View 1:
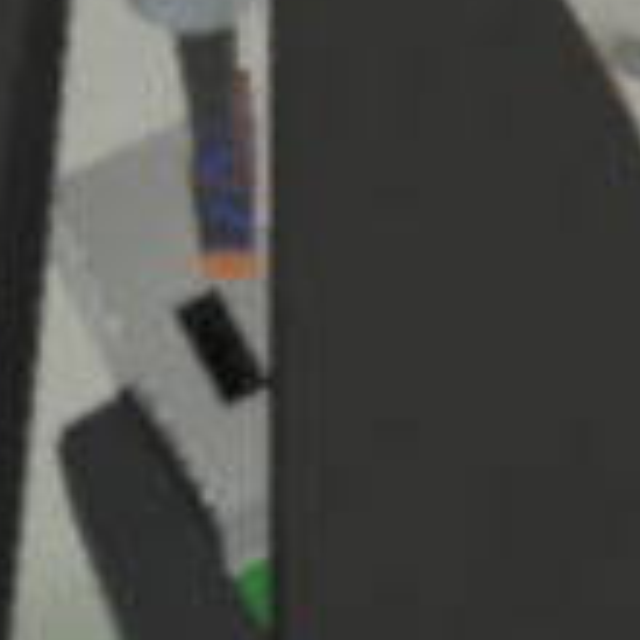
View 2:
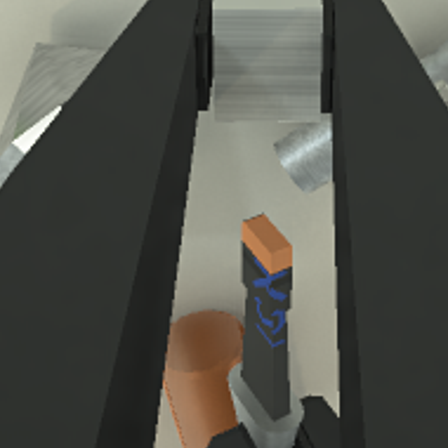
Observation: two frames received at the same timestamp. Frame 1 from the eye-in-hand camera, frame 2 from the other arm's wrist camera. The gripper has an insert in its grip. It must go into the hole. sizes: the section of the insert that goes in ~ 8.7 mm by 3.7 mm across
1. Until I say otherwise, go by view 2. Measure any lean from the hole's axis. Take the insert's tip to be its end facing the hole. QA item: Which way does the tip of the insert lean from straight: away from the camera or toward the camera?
The tip leans 9° toward the camera.
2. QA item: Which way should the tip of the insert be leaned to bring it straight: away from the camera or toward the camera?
The tip should be leaned 9° away from the camera.
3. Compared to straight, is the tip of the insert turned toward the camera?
Yes
